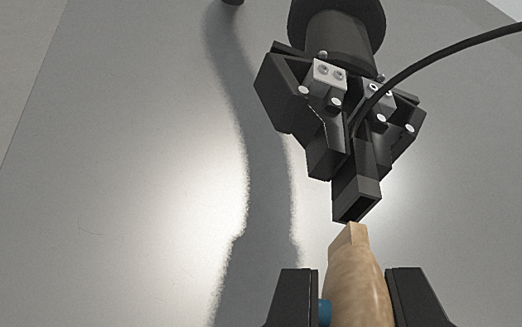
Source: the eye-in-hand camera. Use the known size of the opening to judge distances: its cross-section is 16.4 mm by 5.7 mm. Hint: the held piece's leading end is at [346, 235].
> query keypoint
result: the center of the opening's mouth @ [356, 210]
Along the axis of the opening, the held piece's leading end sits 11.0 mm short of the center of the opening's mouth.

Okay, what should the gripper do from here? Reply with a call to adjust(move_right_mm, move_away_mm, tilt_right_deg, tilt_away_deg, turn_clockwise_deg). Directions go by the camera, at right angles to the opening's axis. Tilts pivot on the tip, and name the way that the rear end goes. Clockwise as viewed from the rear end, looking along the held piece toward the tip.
adjust(3.9, 5.1, -1, 1, 2)
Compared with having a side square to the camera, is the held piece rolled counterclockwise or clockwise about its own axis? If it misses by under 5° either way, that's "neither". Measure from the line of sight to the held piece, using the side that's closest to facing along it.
clockwise
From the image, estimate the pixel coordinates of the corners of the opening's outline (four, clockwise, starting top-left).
[360, 195], [375, 199], [352, 223], [338, 220]
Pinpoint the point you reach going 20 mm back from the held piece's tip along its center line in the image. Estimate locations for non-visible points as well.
[352, 316]
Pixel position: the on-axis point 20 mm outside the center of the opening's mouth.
[363, 276]
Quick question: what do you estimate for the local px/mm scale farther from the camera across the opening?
1.6
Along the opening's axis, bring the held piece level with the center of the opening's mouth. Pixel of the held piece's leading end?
[343, 202]
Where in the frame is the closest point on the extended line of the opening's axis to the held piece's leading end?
[359, 243]
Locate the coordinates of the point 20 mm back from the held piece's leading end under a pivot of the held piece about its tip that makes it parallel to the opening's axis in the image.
[351, 317]
